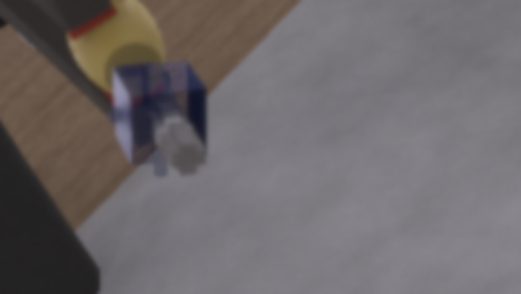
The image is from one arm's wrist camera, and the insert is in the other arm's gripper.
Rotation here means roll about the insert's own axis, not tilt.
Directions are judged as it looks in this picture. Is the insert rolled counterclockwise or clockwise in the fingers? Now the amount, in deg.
27° clockwise
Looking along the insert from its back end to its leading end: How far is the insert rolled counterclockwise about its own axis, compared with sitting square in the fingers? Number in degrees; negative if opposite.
27
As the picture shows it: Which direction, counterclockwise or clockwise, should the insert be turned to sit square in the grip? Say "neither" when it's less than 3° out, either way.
Counterclockwise
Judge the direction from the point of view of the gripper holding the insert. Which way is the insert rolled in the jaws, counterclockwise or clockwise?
Counterclockwise
